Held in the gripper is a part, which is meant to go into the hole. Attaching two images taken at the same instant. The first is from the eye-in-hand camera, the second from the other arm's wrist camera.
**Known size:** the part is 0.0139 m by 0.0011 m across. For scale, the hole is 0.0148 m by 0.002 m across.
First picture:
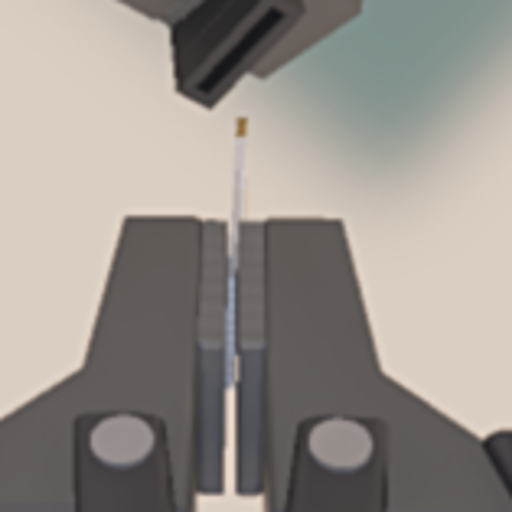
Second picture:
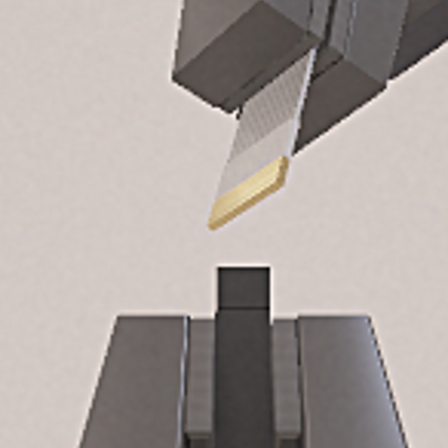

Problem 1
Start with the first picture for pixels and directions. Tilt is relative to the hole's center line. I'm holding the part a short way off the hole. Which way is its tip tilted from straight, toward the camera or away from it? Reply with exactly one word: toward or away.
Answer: away
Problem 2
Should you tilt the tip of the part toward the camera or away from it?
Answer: toward
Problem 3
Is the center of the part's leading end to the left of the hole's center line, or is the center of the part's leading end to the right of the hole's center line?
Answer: Left
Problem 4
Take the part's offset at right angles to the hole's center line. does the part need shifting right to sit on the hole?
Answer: yes
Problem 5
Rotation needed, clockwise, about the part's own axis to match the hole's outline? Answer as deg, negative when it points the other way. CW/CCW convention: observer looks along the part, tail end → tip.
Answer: +38
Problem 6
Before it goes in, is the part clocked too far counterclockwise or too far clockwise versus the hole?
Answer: counterclockwise
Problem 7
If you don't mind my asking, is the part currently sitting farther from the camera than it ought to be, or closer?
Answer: farther
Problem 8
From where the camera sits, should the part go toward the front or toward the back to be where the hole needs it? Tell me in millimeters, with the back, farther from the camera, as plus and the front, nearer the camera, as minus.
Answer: -2 mm
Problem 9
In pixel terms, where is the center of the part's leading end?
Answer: [241, 170]
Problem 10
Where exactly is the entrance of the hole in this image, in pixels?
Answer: [239, 53]
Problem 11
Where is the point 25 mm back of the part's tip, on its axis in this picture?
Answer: [231, 321]
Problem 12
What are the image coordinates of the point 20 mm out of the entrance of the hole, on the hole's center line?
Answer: [257, 171]
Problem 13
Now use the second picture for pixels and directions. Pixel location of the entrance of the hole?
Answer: [242, 318]
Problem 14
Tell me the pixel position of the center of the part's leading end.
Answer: [243, 207]
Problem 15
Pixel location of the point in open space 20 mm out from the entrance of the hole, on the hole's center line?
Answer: [242, 180]
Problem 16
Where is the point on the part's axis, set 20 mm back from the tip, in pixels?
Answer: [277, 85]
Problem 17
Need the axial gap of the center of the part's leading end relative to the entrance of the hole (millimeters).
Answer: 18 mm
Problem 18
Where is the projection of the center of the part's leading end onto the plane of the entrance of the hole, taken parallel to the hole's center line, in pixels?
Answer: [244, 331]
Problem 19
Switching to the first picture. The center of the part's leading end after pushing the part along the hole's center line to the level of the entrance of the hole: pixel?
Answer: [226, 66]
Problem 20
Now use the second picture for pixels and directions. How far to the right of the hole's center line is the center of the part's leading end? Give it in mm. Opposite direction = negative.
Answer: 0
